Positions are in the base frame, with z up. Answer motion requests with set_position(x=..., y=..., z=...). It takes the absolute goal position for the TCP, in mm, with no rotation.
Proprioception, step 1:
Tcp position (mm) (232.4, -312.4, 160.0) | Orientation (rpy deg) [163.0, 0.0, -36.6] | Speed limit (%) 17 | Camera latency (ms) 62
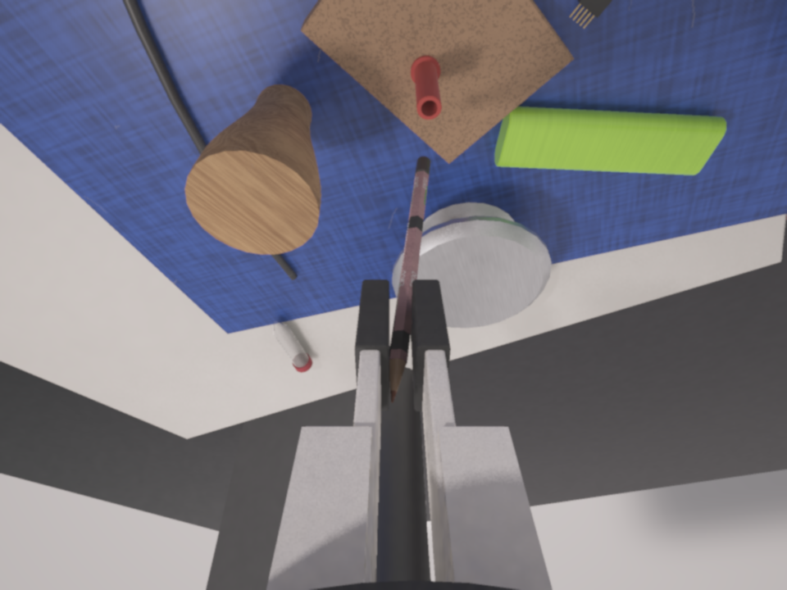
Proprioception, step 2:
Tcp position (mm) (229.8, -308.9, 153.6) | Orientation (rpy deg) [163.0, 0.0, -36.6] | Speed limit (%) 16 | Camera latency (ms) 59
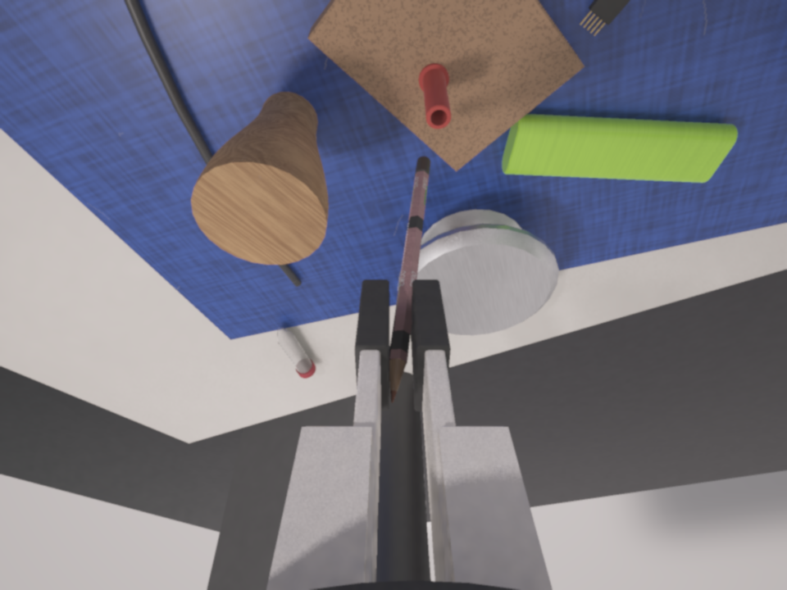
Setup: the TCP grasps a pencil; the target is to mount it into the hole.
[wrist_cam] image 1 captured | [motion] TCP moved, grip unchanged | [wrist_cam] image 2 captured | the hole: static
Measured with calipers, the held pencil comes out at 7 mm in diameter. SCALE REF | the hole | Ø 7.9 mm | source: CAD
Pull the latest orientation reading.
[163.0, 0.0, -36.6]
